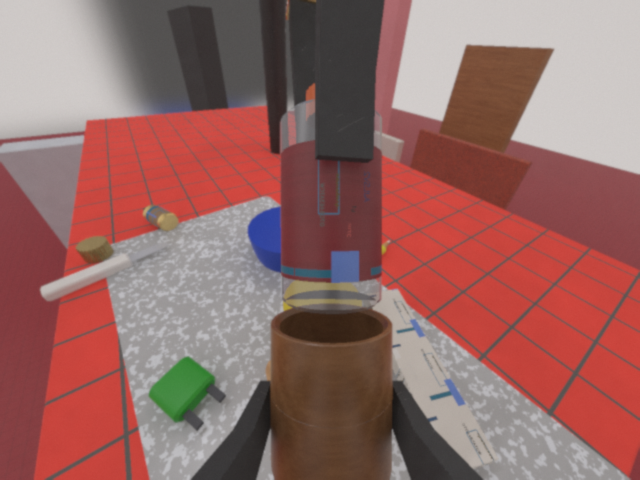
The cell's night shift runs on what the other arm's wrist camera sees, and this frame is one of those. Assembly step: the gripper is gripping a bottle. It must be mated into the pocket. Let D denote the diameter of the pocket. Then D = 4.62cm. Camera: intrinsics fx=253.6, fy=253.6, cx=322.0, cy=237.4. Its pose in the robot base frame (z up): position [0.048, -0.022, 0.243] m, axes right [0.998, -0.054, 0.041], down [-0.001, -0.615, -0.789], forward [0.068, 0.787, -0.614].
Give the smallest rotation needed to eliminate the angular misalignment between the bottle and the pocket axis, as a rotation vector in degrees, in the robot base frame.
[0, 0, 0]
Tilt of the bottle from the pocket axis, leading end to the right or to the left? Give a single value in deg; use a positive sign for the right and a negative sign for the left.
0
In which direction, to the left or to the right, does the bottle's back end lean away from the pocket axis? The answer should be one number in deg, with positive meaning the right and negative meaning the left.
0
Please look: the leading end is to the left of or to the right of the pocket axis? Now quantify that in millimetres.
0.0 mm
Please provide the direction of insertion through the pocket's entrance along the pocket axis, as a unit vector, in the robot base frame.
[0.00, -0.60, -0.80]
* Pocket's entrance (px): (331, 319)
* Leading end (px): (331, 299)
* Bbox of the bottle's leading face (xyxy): [285, 289, 376, 313]
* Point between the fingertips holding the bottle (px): (326, 175)
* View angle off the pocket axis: 71°
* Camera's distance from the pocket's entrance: 12.1 cm
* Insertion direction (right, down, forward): [0.00, 1.00, 0.02]
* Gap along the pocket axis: 8.9 mm
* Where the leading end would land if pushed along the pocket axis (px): (331, 319)
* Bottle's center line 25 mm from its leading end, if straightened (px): (331, 244)
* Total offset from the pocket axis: 0.0 mm
